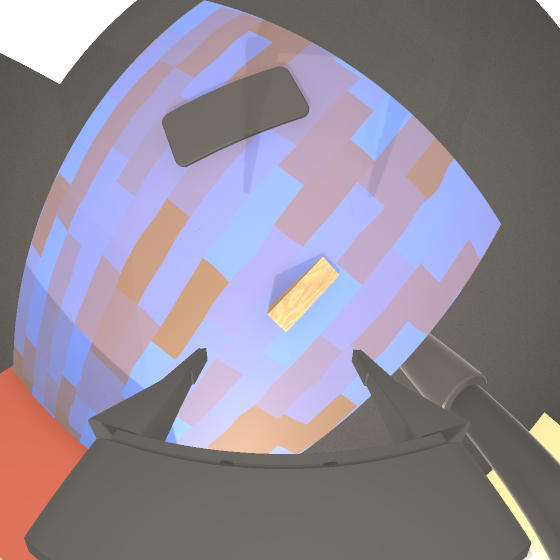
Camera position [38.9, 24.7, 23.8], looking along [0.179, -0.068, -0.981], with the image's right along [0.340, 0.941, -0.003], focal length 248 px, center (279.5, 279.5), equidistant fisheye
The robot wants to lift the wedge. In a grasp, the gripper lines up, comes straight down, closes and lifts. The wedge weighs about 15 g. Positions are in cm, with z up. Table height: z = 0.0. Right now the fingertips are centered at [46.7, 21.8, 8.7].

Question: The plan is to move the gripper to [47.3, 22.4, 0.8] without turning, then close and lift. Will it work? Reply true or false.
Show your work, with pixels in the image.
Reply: Open fingertips: [237, 320] and [338, 321]
Their height above the table: 0.8 cm
Way in: clear.
The fingers overlap it by 1.6 cm from their tips.
They meet a corner or a slope.
That's too steep for friction to hold.
Answer: false
